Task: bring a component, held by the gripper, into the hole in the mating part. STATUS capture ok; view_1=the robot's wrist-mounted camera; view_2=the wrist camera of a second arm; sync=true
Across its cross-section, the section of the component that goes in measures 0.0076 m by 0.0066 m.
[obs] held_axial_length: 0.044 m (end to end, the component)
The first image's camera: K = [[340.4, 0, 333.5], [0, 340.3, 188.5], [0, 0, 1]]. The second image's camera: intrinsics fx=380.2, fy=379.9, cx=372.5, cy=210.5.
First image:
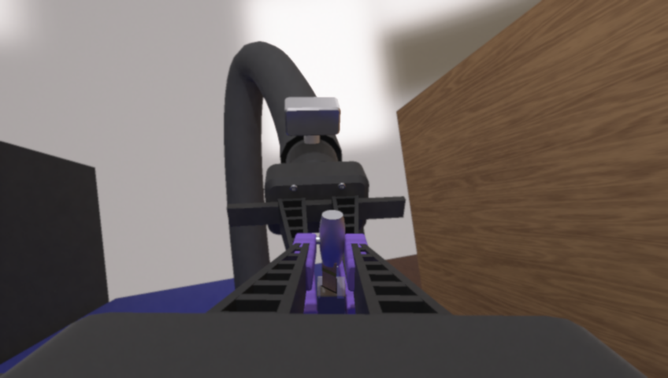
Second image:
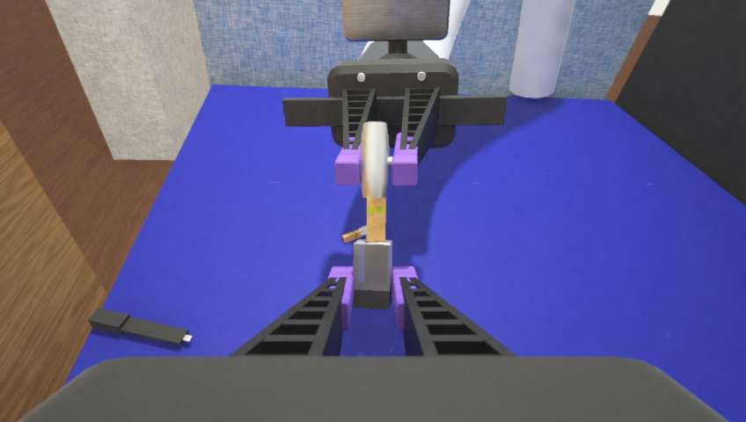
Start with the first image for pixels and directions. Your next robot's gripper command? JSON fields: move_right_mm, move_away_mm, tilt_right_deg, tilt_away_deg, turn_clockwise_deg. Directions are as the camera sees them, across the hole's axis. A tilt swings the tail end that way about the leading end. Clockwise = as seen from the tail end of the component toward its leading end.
{"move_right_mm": 0.0, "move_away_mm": 0.0, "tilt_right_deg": 0, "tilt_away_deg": 0, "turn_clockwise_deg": 0}
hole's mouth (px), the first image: [331, 285]
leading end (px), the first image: [331, 285]
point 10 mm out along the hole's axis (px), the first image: [331, 271]
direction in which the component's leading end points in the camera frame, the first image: [-0.01, 0.81, 0.58]
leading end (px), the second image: [373, 240]
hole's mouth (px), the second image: [373, 241]
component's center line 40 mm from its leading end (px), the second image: [374, 133]
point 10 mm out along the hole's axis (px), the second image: [373, 214]
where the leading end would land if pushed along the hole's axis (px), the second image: [373, 241]
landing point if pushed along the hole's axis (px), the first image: [331, 285]
